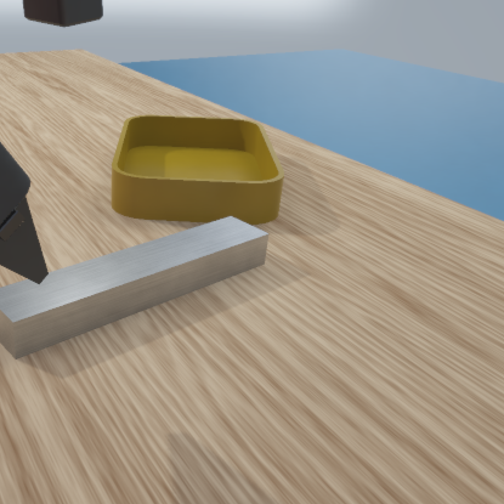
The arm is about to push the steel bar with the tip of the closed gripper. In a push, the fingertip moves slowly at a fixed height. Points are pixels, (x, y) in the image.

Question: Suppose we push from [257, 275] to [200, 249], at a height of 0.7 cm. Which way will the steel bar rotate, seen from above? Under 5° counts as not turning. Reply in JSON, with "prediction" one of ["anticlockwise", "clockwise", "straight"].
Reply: {"prediction": "anticlockwise"}
